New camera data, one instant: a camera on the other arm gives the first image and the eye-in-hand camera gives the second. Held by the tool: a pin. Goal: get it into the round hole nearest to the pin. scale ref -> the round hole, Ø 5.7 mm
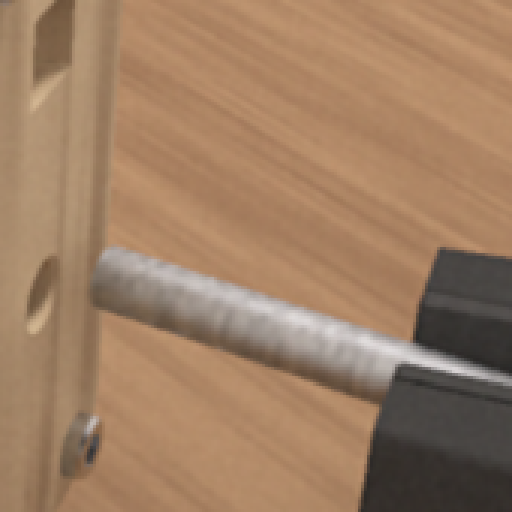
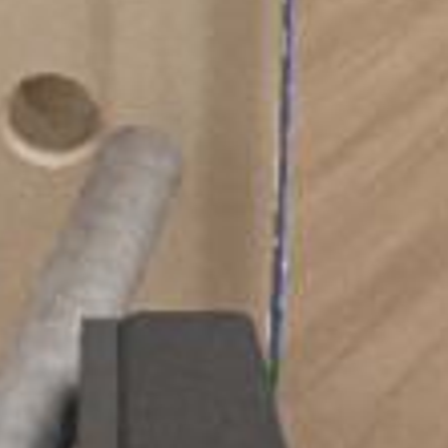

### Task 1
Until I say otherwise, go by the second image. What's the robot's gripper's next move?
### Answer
Tilt the pin's back end 7 degrees to the right, pivoting on its tip. Move the pin 6.1 mm to the left. Then push it straight in.
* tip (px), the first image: (105, 276)
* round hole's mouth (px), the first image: (43, 294)
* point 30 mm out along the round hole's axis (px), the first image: (405, 392)
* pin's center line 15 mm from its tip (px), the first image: (271, 332)
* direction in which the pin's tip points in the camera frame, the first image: [-0.82, -0.35, 0.46]
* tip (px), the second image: (141, 163)
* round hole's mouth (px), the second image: (50, 120)
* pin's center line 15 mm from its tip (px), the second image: (85, 289)
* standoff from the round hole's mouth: 3.0 mm
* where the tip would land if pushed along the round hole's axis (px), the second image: (145, 140)
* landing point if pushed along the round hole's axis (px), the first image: (71, 267)
